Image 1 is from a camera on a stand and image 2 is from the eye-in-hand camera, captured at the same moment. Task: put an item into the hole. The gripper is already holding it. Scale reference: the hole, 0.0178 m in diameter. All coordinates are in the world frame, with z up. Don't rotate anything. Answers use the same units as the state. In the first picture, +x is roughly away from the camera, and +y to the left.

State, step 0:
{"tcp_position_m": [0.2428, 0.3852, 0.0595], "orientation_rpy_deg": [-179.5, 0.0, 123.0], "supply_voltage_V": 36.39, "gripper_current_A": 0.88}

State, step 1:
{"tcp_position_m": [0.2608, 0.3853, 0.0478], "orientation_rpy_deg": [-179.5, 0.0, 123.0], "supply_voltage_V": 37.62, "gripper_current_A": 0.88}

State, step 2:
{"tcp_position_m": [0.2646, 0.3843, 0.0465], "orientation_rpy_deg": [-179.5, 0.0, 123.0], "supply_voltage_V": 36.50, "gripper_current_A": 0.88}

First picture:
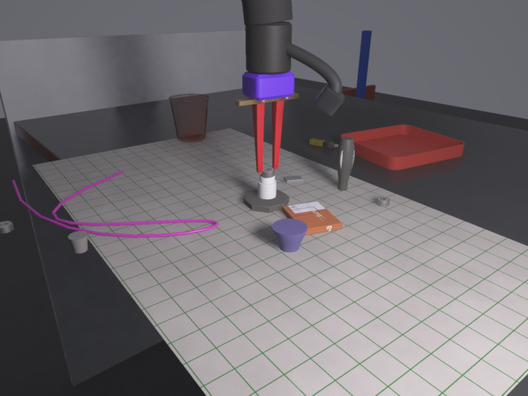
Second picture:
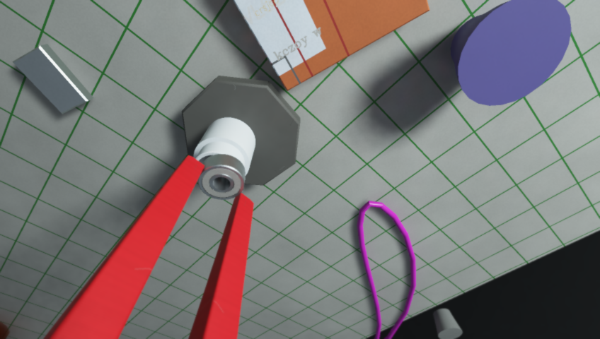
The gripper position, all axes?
[0.2646, 0.3843, 0.0465]
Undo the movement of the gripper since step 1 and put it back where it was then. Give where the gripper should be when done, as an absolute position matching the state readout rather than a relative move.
[0.2608, 0.3853, 0.0478]
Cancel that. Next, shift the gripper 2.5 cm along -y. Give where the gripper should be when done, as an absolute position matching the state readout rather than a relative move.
[0.2646, 0.3593, 0.0465]
